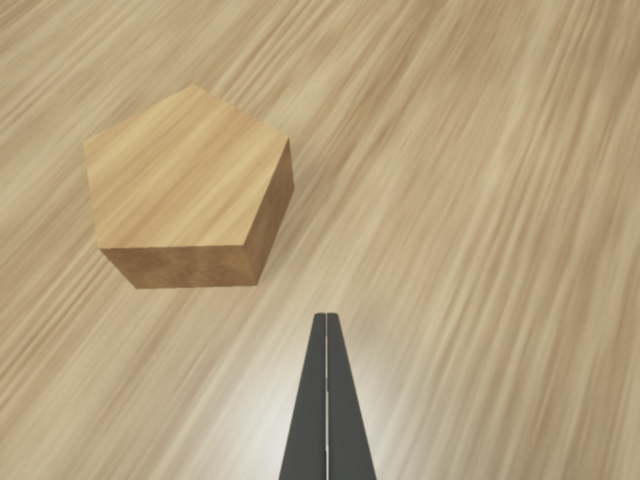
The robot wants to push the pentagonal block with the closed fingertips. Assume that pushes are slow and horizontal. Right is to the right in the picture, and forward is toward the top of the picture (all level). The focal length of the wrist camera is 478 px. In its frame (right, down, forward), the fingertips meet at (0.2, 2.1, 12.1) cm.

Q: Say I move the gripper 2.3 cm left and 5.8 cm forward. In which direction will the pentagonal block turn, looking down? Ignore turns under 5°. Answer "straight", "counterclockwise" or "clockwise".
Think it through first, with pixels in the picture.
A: The push goes from (326, 323) to (250, 145).
In the picture, it goes mostly up.
The center of mass is at (194, 193). Projected to the push's height, it's at (190, 186).
The push's line passes right of the center of mass.
Pushing up, right of the center of mass, turns it counterclockwise.
Answer: counterclockwise

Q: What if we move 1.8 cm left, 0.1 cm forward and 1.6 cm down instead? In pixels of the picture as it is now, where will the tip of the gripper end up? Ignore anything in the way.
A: (263, 340)

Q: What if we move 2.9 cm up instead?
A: (325, 278)

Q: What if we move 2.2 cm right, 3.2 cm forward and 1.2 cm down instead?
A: (398, 233)

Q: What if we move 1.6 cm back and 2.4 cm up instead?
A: (326, 364)

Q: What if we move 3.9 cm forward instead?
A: (324, 193)
